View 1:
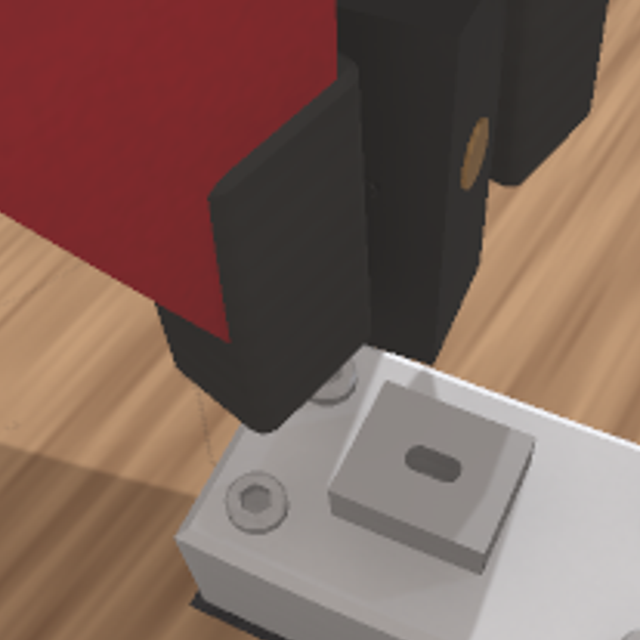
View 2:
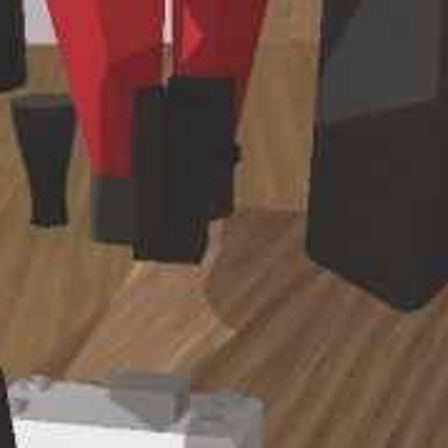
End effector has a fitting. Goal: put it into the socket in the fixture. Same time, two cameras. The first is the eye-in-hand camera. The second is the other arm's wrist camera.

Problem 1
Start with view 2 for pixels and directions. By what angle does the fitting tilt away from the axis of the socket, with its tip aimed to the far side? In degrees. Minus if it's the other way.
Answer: 8
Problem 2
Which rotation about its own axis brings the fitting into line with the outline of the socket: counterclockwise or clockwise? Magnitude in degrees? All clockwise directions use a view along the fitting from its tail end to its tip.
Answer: Clockwise, 3°
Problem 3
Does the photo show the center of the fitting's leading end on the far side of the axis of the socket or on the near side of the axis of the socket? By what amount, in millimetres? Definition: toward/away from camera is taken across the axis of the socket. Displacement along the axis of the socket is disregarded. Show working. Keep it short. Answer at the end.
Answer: View 2: tip at (171, 282), socket at (144, 381)
View 1: tip at (378, 338), socket at (433, 464)
Let g be the gap along the axis, d the offset away from view 2's camera, and s the offset to the right in view 2
s ≈ 4.4 mm
In view 2 it looks 16.7 mm out along the axis: 0.96 g + 0.29 d = 16.7
In view 1 it looks 8.7 mm out along the axis: 0.41 g - 0.9 d + 0.11 s = 8.7
Solving: g = 17.7 mm, d = -1.1 mm
=> Near side, 1.1 mm
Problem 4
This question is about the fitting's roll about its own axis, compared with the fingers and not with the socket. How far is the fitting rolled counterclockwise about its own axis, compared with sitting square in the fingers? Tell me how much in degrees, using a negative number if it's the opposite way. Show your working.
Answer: Across its tip, its midline runs from (158, 281) to (184, 283)
Square in the fingers, that would run from (159, 279) to (182, 284)
So it's rolled about 19° counterclockwise
=> 19
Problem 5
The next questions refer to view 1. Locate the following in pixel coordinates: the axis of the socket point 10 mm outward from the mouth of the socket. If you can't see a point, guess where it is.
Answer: (435, 409)
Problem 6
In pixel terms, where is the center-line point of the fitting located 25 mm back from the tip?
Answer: (385, 57)
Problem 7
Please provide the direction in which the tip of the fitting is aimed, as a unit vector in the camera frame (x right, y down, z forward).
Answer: [-0.02, 0.75, 0.67]
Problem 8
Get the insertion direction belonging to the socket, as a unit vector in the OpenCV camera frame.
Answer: [0.02, 0.64, 0.76]
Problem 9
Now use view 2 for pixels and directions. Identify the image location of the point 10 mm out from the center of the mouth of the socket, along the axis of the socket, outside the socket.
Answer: (144, 325)
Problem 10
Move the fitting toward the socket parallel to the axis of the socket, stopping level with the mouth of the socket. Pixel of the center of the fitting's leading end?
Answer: (170, 383)
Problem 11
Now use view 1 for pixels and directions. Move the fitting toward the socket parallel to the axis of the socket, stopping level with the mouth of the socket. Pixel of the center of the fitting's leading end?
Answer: (382, 445)
